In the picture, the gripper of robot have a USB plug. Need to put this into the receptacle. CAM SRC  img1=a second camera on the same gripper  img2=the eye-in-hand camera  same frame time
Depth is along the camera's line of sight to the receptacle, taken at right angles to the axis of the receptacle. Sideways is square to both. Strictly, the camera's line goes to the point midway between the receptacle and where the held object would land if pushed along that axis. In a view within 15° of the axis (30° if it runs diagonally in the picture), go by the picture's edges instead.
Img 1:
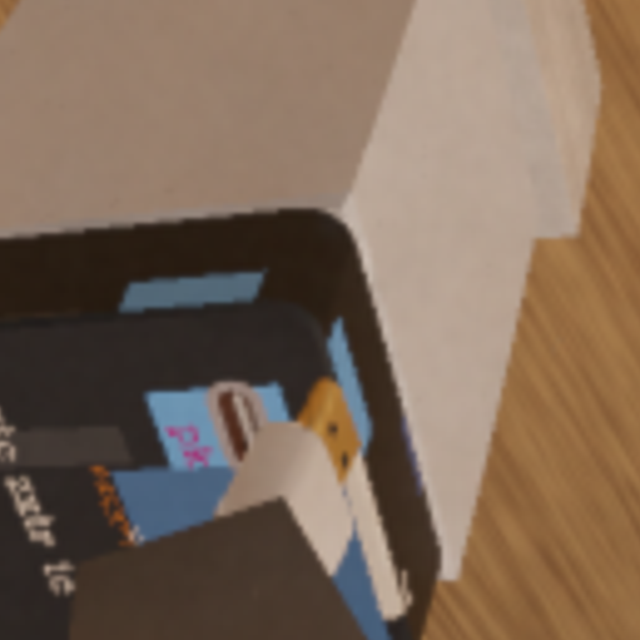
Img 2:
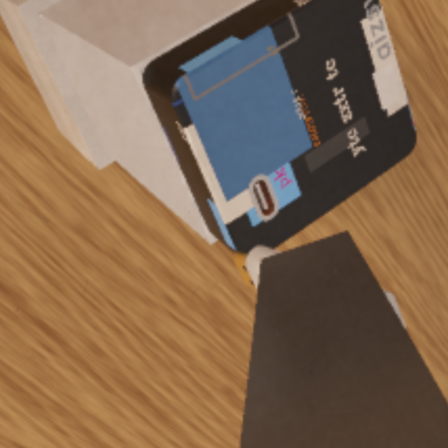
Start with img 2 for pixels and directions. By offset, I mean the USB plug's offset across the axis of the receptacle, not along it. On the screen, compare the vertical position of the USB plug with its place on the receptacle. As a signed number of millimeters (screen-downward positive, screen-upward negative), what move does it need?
-13.7 mm
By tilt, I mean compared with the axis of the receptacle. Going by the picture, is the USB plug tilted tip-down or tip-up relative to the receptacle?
tip-down
